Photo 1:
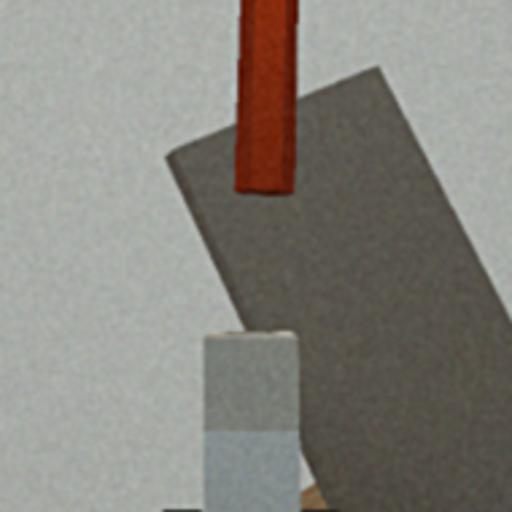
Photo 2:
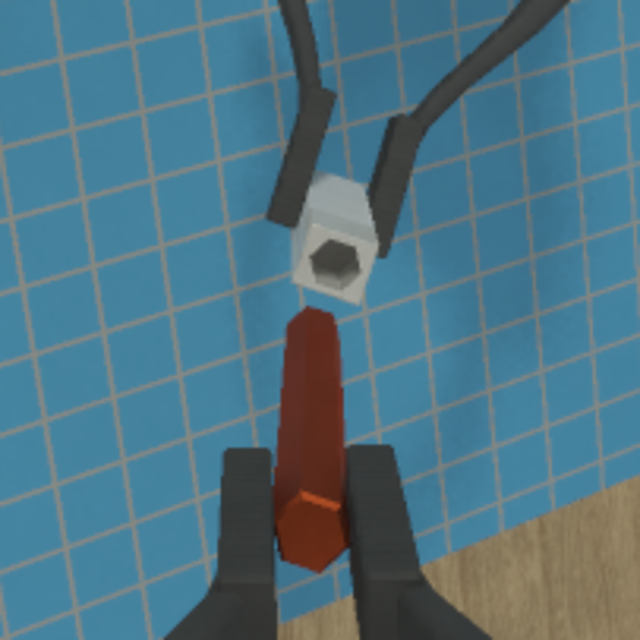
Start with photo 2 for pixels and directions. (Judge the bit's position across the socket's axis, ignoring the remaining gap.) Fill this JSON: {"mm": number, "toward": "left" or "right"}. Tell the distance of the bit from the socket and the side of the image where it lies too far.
{"mm": 4.6, "toward": "left"}

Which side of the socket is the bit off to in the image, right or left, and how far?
Left, 4.6 mm

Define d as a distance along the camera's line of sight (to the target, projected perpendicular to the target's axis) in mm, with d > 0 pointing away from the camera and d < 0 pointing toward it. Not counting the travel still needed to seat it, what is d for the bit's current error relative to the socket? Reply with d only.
4.7

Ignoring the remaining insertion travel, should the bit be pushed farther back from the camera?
No.

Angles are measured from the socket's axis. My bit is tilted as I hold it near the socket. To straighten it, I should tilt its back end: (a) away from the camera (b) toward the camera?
a

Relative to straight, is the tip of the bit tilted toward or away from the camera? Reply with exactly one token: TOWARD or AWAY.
AWAY
